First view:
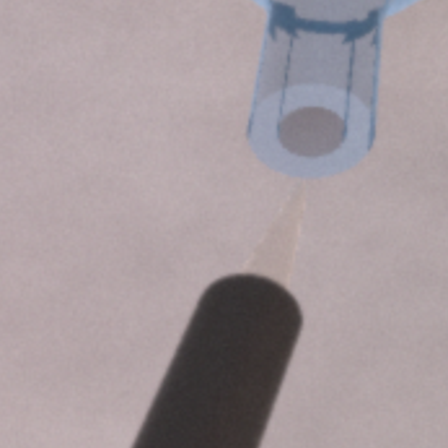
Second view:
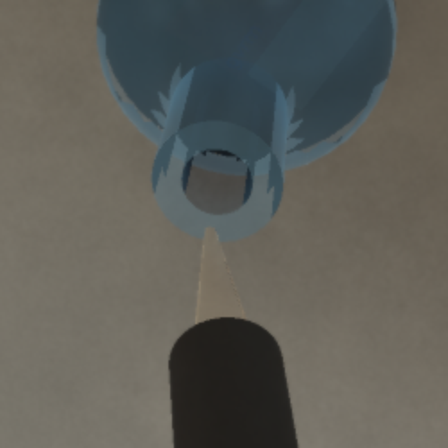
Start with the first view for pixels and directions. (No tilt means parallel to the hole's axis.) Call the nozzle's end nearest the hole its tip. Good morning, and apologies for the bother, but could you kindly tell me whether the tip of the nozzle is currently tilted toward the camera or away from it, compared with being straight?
Away
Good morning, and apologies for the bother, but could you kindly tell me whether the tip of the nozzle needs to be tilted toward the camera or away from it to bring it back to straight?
Toward
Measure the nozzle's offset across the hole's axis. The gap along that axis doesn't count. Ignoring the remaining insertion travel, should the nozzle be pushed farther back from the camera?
Yes.
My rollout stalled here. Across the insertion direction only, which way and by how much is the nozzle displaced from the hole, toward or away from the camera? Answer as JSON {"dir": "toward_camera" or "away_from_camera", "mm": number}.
{"dir": "toward_camera", "mm": 1}
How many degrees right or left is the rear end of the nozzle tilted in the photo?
10° left.
